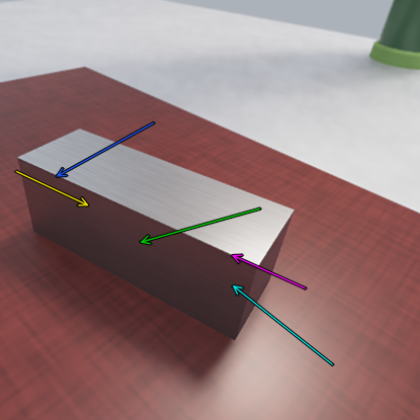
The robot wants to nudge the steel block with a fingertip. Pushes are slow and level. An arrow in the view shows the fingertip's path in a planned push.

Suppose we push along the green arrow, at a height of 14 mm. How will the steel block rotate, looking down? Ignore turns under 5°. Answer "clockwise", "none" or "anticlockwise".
clockwise
